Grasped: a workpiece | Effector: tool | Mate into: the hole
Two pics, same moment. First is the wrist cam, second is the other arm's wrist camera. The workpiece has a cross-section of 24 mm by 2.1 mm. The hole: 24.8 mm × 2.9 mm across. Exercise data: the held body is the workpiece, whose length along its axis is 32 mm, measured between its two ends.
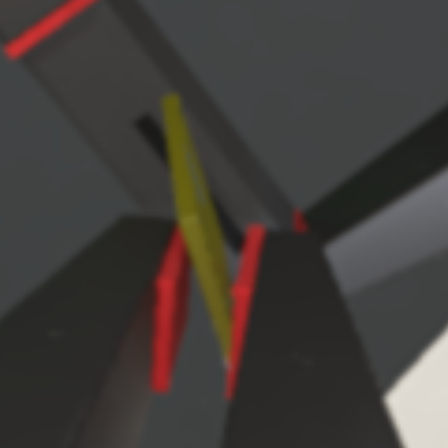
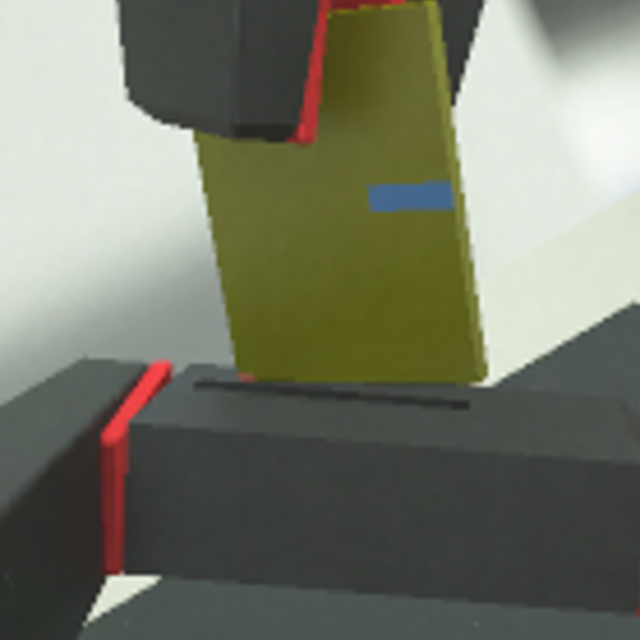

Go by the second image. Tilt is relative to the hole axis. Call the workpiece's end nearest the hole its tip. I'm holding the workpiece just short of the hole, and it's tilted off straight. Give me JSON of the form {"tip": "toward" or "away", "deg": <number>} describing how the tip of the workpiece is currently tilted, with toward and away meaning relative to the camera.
{"tip": "away", "deg": 3}
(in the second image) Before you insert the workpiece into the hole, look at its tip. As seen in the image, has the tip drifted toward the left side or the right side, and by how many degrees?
The right side, 12 degrees
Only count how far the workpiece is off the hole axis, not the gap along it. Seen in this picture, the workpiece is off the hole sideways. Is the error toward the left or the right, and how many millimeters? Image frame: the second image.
Toward the right, 2 mm
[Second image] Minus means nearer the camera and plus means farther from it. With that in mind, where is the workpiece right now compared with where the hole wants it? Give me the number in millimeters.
-2 mm
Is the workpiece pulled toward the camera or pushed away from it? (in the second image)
pulled
